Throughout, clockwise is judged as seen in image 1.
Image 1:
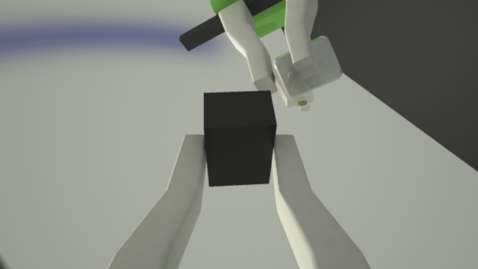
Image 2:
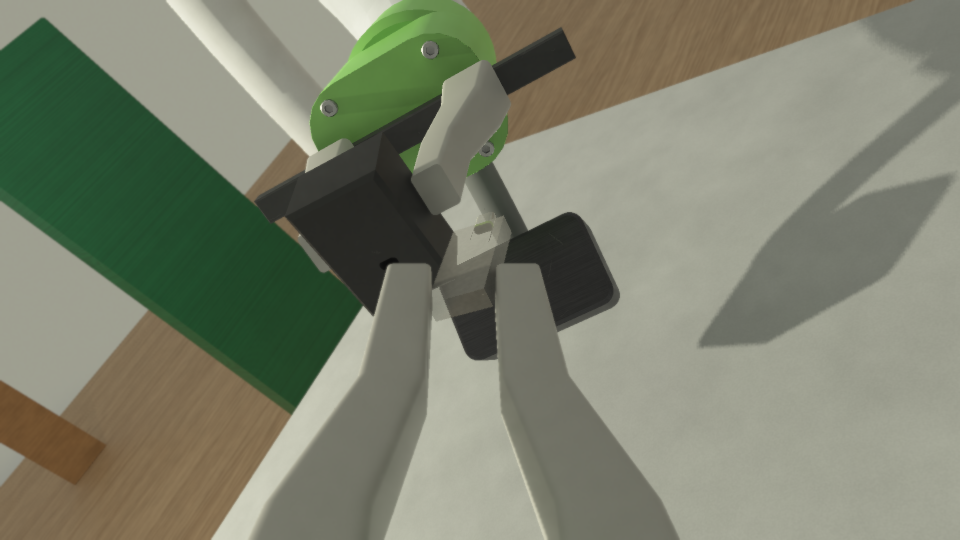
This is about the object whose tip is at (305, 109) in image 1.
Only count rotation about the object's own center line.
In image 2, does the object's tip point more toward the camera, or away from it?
Away
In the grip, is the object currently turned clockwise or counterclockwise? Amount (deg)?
Clockwise, 25°
